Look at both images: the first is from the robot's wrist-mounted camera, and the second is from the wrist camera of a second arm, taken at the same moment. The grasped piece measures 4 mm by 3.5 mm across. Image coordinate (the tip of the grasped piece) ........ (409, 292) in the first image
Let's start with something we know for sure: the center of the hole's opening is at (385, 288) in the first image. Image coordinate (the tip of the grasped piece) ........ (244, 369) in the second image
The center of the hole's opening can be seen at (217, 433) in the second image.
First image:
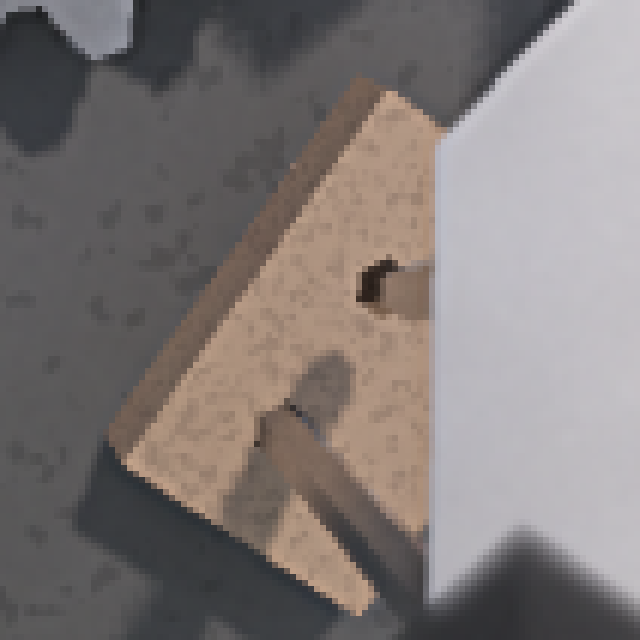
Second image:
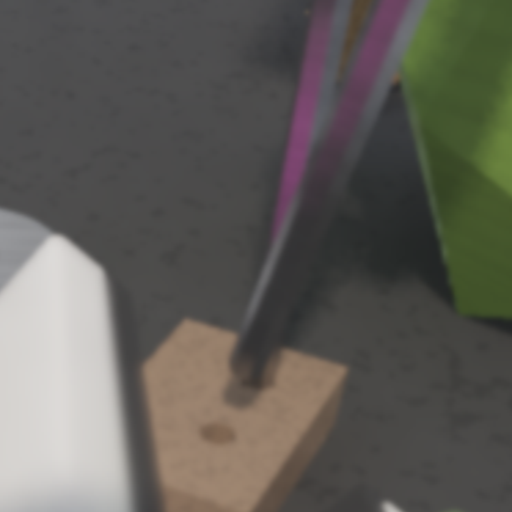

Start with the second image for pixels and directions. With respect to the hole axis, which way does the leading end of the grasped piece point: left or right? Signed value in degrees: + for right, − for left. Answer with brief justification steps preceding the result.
Leading end at (244, 369)
30 mm back along its center line: (343, 133)
If it were straight, that would be at (294, 90)
The difference has a component of 54.4 px right
At about 11.69 px/mm, that's 54.4 / 11.69 = 4.7 mm
Its back end leans asin(4.7 / 30) = 9° that way, so its leading end points left
=> -9
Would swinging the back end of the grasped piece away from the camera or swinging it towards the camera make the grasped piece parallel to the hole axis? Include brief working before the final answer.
If it were straight, the grasped piece would be seen about 57° from end-on
It's seen about 46° from end-on
Its back end leans 57 - 46 = 11° towards the camera, so its leading end points away from the camera
=> Away
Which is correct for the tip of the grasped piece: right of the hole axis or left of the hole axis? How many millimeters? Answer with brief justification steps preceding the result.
Leading end at (244, 369), hole at (217, 433)
Gap along the axis ≈ 9.9 mm
Pushed straight in, it lands at (231, 442)
Its miss has a component of 15.1 px right
Scale that way ≈ 9.06 px/mm
Offset = 15.1 / 9.06 = 1.7 mm
=> Right, 1.7 mm
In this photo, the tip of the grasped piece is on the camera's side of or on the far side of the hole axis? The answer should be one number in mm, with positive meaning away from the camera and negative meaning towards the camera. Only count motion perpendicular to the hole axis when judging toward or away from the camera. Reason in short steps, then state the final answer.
The second image: leading end at (244, 369), hole at (217, 433)
The first image: leading end at (409, 292), hole at (385, 288)
Let g be the gap along the axis, d the offset away from the second image's camera, and s the offset to the right in the second image
s ≈ 1.7 mm
In the second image it looks 7.2 mm out along the axis: 0.81 g + 0.59 d = 7.2
In the first image it looks -0.8 mm across the axis (down is positive): 0.95 d + 0.31 s = -0.8
Solving: g = 9.9 mm, d = -1.4 mm
=> -1.4
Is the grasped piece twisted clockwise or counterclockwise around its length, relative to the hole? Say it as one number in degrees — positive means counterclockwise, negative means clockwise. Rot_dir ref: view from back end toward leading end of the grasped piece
0
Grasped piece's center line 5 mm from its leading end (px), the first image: (425, 289)
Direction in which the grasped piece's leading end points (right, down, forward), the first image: [-0.15, 0.02, 0.99]
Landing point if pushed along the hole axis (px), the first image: (370, 263)
